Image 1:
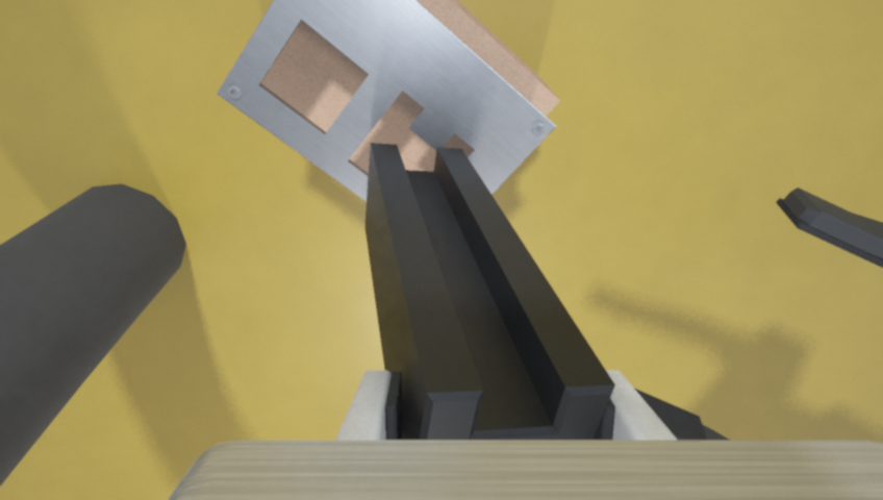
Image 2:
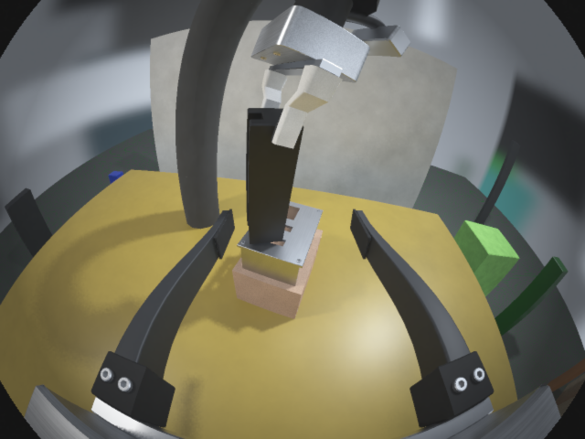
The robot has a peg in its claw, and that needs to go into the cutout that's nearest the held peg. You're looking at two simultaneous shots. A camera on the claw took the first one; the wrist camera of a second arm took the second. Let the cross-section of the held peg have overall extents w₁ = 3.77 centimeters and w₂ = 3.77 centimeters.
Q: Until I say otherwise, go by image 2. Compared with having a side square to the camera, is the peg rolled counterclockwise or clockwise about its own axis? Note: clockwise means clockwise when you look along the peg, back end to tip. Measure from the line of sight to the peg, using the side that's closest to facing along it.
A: Counterclockwise

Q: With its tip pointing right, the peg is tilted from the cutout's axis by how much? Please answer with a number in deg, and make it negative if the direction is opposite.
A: -1

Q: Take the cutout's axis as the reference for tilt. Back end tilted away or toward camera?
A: toward

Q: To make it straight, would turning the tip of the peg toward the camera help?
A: Yes

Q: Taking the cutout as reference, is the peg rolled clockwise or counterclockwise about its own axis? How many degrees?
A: 32 degrees counterclockwise

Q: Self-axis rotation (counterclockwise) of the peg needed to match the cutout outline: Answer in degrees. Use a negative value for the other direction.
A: -32

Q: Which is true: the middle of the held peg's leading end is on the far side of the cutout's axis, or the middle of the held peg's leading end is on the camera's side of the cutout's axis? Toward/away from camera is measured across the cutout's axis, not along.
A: Camera's side

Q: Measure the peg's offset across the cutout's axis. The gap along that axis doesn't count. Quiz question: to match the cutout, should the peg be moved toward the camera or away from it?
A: Away from it

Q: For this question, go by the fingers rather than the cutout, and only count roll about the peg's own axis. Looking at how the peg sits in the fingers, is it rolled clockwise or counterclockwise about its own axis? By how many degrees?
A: 8 degrees clockwise
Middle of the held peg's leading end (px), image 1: [411, 187]
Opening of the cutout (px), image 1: [410, 155]
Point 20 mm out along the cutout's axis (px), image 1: [408, 172]
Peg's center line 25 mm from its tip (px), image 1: [420, 213]
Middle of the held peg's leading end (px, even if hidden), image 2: [263, 230]
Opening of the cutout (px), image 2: [273, 231]
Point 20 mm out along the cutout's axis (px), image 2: [274, 218]
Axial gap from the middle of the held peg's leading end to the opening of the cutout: 5.1 mm
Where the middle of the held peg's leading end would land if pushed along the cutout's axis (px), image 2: [263, 233]
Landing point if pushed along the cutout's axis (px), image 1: [412, 183]
